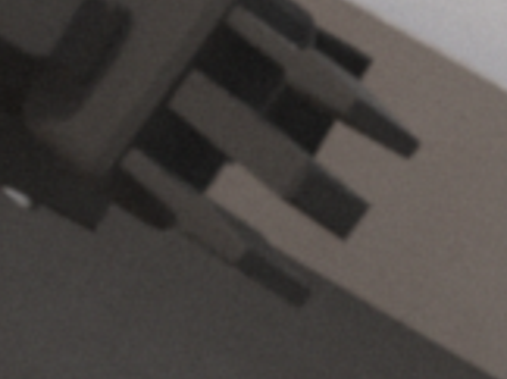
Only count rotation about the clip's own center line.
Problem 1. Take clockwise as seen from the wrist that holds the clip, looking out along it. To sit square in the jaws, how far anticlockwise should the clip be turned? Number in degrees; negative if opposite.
-4.9
